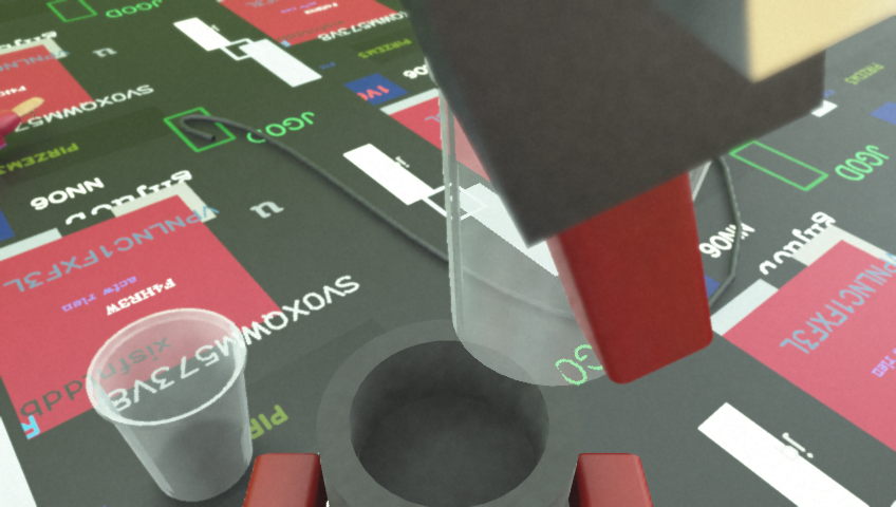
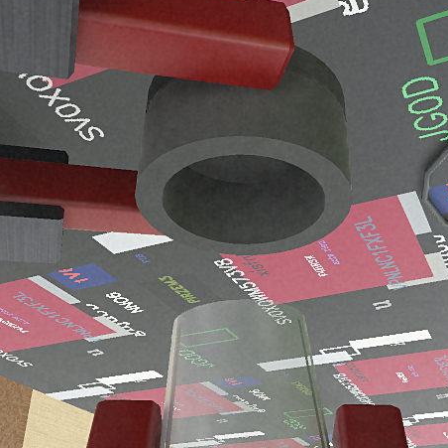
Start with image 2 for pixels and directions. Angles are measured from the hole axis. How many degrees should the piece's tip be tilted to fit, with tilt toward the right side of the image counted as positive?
4°
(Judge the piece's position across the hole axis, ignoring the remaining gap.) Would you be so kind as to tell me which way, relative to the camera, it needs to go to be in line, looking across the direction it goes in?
Toward the camera
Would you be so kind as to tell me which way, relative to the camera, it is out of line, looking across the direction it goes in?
Away from the camera
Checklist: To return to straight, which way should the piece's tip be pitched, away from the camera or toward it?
The tip should be pitched 3° away from the camera.
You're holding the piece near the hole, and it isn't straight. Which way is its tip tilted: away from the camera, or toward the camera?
toward
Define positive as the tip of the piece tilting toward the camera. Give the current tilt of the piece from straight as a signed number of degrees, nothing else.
3
